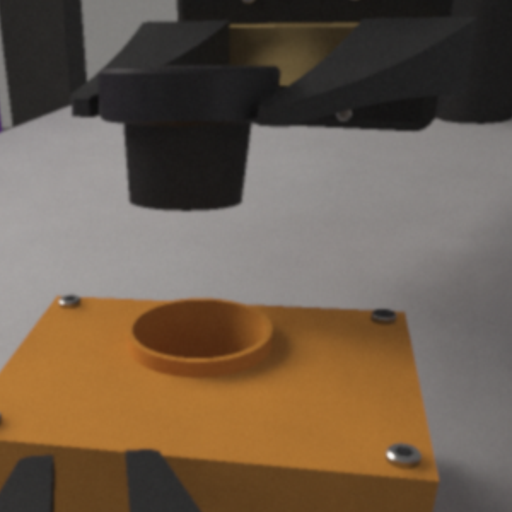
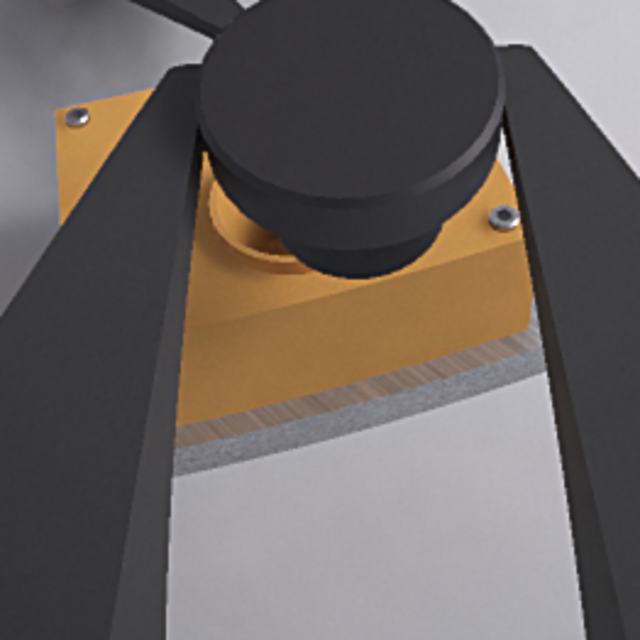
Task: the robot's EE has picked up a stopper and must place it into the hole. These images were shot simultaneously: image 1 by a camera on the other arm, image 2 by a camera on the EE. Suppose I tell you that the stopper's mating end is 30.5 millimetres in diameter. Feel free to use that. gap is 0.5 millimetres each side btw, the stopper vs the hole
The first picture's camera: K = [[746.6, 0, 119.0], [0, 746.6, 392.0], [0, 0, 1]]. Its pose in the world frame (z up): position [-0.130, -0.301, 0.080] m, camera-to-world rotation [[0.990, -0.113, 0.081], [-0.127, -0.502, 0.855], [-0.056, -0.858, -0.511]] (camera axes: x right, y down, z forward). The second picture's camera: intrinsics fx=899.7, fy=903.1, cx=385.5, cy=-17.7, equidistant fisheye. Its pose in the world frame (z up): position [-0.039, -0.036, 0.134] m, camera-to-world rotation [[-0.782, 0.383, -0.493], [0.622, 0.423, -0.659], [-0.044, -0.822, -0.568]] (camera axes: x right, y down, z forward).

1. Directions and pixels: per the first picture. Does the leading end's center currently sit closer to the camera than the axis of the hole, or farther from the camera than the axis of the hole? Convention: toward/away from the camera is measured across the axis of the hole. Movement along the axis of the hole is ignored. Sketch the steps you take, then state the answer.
The first picture: leading end at (185, 200), hole at (198, 327)
The second picture: leading end at (358, 203), hole at (294, 193)
Let g be the gap along the axis, d the offset away from the first picture's camera, and s the offset to the right in the first picture
s ≈ -3.0 mm
In the first picture it looks 31.8 mm out along the axis: 0.9 g + 0.44 d = 31.8
In the second picture it looks -3.3 mm out along the axis: 0.68 g - 0.71 d - 0.19 s = -3.3
Solving: g = 22.3 mm, d = 26.8 mm
Answer: farther
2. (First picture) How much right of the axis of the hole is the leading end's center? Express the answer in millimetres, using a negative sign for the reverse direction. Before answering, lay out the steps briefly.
Leading end at (185, 200), hole at (198, 327)
Gap along the axis ≈ 22.3 mm
Pushed straight in, it lands at (186, 283)
Its miss has a component of 12.1 px left
Scale that way ≈ 3.99 px/mm
Offset = 12.1 / 3.99 = 3.0 mm
Answer: -3.0
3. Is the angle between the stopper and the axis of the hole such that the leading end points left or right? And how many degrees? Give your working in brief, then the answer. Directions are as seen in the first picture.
Leading end at (185, 200)
30 mm back along its center line: (188, 70)
If it were straight, that would be at (183, 72)
The difference has a component of 4.5 px right
At about 4.31 px/mm, that's 4.5 / 4.31 = 1.0 mm
Its top leans asin(1.0 / 30) = 2° that way, so its leading end points left
Answer: left, 2 degrees
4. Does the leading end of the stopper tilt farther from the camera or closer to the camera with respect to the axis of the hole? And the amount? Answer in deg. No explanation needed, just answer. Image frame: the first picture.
closer, 7 degrees
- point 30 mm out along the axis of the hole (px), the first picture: (198, 201)
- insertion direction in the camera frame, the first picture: [0.06, 0.86, 0.51]
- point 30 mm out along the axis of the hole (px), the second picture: (275, 78)
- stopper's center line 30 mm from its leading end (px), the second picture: (349, 78)
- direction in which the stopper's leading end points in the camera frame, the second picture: [0.02, 0.75, 0.66]
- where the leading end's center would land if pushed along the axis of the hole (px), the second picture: (367, 285)
